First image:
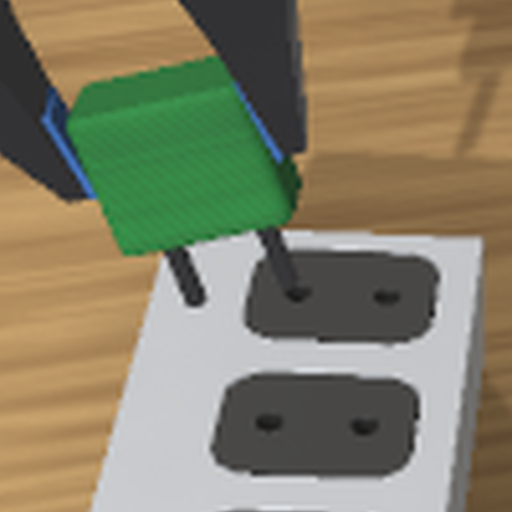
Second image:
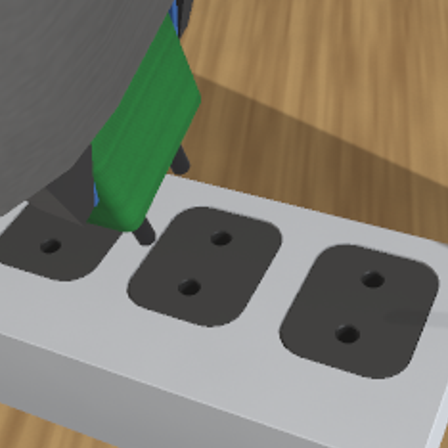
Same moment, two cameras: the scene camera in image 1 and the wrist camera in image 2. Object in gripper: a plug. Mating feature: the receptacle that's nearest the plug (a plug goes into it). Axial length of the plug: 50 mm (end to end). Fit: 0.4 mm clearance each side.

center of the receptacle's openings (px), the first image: (317, 423)
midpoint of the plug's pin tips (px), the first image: (243, 293)
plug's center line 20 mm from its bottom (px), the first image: (209, 211)
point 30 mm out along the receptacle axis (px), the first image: (314, 305)
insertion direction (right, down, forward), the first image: [-0.07, 0.86, 0.50]
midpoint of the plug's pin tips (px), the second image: (164, 202)
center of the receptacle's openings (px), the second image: (205, 261)
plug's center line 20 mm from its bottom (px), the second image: (136, 150)
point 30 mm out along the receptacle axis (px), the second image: (193, 173)
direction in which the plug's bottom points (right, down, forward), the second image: [0.21, 0.43, 0.88]
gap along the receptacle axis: 32.3 mm
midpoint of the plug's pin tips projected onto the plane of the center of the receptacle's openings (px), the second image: (181, 298)
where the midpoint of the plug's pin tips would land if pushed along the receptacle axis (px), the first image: (248, 420)

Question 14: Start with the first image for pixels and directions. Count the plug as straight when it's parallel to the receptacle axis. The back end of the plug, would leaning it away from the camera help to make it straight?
No

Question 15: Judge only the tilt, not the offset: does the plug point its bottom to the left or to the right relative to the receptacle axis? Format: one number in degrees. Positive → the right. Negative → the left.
17

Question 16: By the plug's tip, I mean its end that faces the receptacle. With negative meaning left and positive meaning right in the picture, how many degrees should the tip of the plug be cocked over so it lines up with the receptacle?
-17°

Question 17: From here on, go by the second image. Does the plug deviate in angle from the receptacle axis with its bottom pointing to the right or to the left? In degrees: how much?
11° right

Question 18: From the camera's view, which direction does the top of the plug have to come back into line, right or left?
Right

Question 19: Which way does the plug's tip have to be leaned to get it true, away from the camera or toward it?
Toward

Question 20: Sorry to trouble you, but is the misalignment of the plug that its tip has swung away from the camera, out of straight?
Yes
